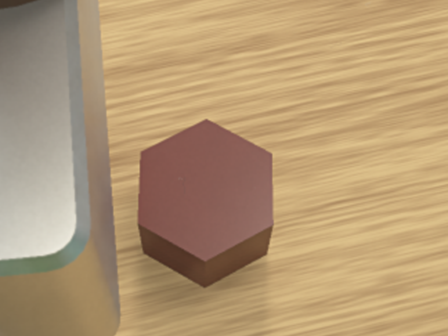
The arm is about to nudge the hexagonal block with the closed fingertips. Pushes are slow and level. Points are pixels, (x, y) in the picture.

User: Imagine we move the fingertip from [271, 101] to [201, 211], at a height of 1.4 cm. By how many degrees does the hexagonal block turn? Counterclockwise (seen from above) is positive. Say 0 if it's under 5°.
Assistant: 0
